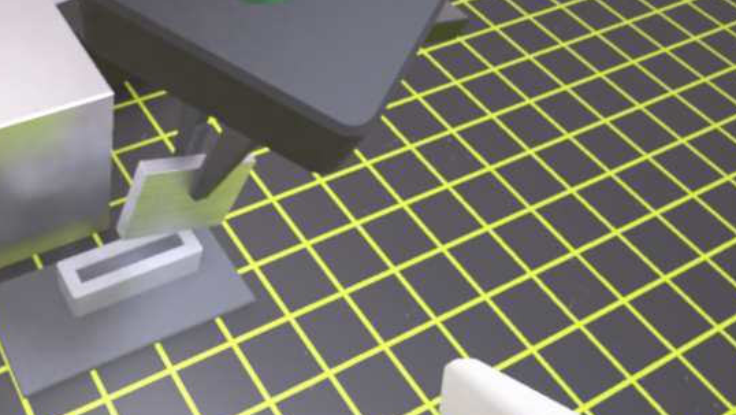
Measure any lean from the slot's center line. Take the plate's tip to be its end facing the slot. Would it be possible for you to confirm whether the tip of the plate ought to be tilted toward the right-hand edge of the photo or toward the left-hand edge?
It ought to be tilted toward the right-hand edge.
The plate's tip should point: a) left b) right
b
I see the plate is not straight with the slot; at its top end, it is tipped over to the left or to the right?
It is tipped to the right.
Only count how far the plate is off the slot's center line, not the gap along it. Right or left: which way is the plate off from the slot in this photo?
It's off to the right.
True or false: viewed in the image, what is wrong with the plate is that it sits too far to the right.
True
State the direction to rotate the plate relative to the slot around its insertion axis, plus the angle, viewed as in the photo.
counterclockwise, 3°
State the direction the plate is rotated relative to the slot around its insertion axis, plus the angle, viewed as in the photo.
clockwise, 3°
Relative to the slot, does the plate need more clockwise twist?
No.
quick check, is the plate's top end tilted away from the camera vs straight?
yes
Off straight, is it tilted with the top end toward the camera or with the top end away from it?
Top away
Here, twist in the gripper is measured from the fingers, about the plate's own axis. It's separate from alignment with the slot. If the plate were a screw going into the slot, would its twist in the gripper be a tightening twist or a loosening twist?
It would be a tightening twist of 8 degrees.
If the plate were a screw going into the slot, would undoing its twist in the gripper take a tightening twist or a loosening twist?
It would take a loosening twist of 8 degrees.
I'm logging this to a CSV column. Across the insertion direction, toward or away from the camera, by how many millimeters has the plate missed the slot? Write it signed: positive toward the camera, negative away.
-9.9
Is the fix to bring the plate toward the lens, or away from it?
Toward the lens, 9.9 mm.
